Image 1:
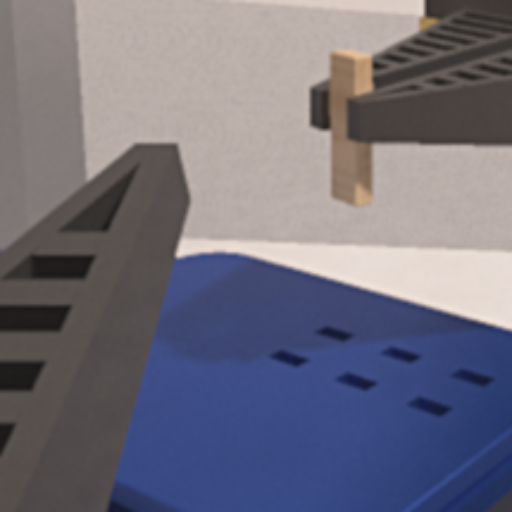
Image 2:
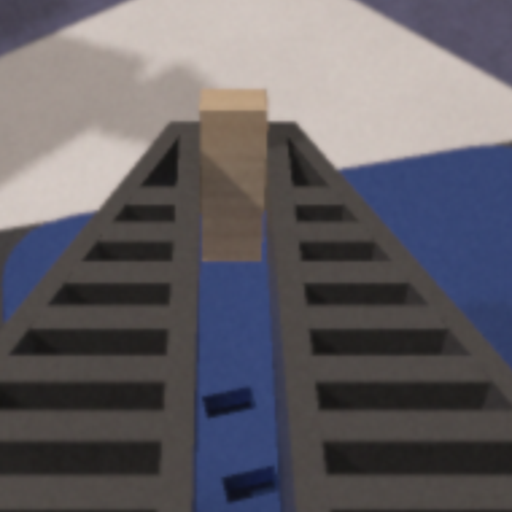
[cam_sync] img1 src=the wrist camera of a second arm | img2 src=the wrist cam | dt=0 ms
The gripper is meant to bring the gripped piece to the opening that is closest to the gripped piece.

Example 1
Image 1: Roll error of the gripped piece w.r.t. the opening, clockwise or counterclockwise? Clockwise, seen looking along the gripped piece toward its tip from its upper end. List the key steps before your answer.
Across its tip, its midline runs from (343, 203) to (359, 199)
Matched to the opening, that would run from (345, 203) to (358, 198)
So it's rolled about 13° clockwise
So: clockwise
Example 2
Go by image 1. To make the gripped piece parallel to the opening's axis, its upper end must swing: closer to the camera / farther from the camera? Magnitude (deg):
closer, 1°
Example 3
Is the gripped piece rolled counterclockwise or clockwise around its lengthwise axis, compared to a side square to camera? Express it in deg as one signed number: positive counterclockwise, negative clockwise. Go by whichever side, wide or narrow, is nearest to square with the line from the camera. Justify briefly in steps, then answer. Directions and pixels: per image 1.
Across its tip, its midline runs from (343, 203) to (359, 199)
Square to the camera, that would run from (341, 201) to (361, 200)
So it's rolled about 35° counterclockwise
So: 35
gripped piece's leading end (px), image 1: (351, 201)
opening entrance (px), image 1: (356, 381)
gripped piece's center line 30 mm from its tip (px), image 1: (350, 64)
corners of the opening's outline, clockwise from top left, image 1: (333, 380), (347, 372), (379, 382), (365, 391)
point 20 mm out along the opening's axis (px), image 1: (354, 295)
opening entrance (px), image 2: (229, 402)
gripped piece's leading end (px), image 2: (231, 252)
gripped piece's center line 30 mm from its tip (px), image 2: (233, 110)
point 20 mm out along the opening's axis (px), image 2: (230, 336)
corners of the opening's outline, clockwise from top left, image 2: (201, 396), (250, 385), (257, 407), (207, 419)
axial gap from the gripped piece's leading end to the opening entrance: 41.6 mm
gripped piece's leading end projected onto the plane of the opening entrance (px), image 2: (229, 402)
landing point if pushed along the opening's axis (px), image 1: (356, 381)
